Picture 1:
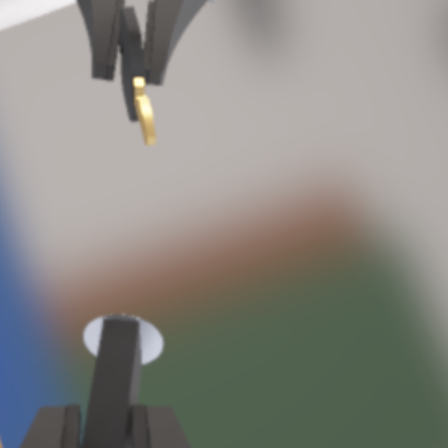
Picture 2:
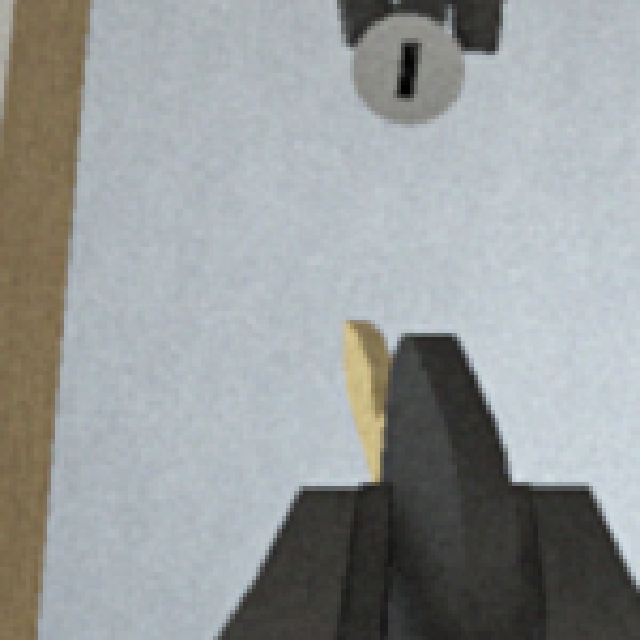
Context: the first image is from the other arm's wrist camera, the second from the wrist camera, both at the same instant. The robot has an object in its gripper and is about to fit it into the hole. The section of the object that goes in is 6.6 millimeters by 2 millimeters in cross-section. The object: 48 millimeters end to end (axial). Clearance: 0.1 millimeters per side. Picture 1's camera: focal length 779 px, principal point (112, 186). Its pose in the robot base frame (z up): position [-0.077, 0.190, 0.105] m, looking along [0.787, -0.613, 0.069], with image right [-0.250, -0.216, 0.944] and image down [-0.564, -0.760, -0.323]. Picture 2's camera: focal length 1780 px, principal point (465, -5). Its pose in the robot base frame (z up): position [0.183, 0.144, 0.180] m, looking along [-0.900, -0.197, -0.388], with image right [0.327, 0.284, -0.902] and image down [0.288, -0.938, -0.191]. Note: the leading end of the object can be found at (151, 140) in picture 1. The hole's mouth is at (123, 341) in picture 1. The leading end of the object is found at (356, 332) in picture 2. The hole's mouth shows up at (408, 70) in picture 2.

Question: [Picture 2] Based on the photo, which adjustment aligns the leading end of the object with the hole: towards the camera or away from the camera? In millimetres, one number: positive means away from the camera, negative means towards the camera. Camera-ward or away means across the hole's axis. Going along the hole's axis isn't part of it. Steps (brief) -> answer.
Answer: Picture 2: tip at (356, 332), hole at (408, 70)
Picture 1: tip at (151, 140), hole at (123, 341)
Let g be the gap along the axis, d the offset away from picture 2's camera, and s the offset to the right in picture 2
s ≈ 1.9 mm
In picture 2 it looks 20.7 mm out along the axis: 0.25 g + 0.97 d - 0.02 s = 20.7
In picture 1 it looks 44.2 mm out along the axis: 0.79 g - 0.59 d - 0.17 s = 44.2
Solving: g = 60.7 mm, d = 5.7 mm
Answer: -5.7
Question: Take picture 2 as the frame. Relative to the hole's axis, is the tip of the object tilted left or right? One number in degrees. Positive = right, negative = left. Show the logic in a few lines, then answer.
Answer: Tip at (356, 332)
30 mm back along its center line: (421, 538)
If it were straight, that would be at (307, 517)
The difference has a component of 116.2 px right
At about 16.21 px/mm, that's 116.2 / 16.21 = 7.2 mm
Its tail end leans asin(7.2 / 30) = 14° that way, so its tip points left
Answer: -14
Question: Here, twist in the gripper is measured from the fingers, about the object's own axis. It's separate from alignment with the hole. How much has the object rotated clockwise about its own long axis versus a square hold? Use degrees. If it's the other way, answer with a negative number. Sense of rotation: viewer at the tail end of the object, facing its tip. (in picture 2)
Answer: 6
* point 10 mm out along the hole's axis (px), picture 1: (130, 293)
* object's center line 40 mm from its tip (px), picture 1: (128, 54)
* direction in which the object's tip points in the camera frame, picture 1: [0.11, 0.61, -0.78]
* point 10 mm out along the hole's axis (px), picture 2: (401, 92)
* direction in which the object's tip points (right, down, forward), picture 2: [-0.19, -0.25, 0.95]
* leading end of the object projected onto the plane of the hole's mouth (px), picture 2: (410, 124)
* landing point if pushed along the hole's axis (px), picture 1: (118, 364)
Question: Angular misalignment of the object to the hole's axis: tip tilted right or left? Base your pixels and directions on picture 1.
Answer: right
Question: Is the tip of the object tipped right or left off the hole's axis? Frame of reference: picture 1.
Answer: right
